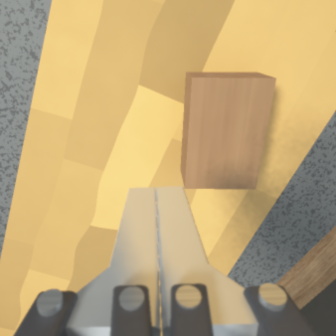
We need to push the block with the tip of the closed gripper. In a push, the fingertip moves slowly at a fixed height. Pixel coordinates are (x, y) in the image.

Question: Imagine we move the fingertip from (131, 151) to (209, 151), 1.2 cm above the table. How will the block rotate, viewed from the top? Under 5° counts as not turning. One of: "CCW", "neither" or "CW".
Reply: CCW

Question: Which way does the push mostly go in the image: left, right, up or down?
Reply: right
